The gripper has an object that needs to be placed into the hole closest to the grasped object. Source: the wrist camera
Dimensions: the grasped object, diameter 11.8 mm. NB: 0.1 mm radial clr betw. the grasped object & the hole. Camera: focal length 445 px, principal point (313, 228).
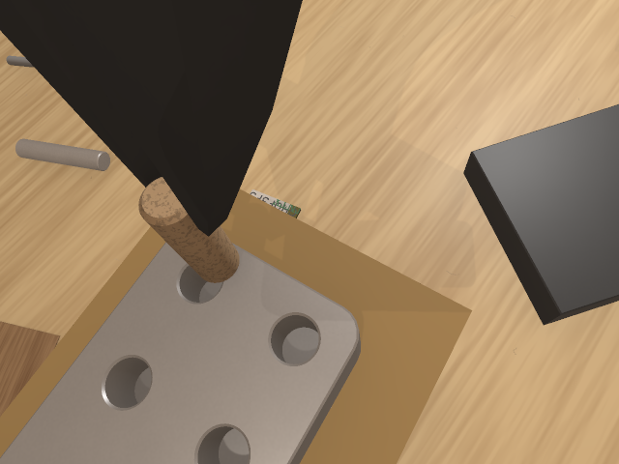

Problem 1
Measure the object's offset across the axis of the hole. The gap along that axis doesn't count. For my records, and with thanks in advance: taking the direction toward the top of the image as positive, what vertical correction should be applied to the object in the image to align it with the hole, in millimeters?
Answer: -4.3 mm
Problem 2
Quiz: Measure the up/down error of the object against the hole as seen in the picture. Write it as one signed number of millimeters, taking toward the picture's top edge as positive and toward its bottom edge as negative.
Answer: +4.3 mm
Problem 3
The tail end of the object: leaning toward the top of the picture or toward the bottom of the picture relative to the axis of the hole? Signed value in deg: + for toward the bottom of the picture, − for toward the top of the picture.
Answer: -2.1
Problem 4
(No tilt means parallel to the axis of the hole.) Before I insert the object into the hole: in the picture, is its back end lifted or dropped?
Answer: Lifted
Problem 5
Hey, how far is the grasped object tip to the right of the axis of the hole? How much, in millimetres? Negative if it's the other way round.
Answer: 5.0
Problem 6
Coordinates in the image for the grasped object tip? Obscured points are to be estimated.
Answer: (219, 263)
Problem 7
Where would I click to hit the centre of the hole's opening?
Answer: (200, 279)
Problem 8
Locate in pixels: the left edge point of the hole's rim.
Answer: (178, 280)
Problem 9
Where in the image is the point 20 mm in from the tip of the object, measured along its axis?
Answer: (193, 231)
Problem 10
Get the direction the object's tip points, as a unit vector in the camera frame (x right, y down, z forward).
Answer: [0.11, 0.44, 0.89]
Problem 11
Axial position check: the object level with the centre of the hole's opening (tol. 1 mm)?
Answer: Yes
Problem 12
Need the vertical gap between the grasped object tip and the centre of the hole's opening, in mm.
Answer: 0.3 mm
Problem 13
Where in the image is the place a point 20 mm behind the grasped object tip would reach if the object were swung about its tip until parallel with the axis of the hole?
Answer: (192, 234)
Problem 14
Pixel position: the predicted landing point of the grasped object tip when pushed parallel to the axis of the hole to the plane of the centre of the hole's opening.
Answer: (219, 264)
